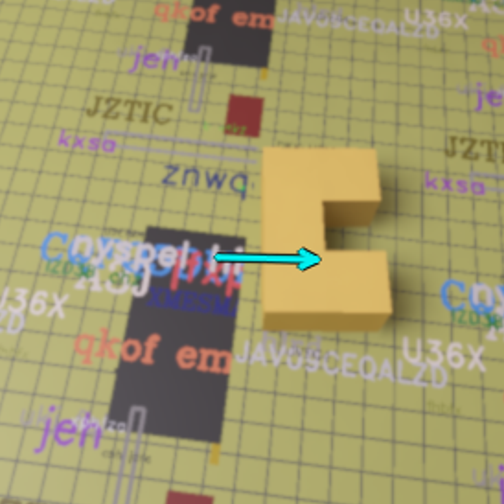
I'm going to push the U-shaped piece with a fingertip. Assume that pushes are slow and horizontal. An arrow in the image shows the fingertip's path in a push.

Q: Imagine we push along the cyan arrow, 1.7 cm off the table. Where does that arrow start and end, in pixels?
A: From (217, 257) to (316, 259)

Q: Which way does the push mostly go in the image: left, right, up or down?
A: right

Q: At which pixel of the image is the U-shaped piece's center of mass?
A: (314, 238)

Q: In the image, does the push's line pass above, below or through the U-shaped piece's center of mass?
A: Below it

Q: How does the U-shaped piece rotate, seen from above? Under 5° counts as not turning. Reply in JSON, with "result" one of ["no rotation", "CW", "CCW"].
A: {"result": "CCW"}
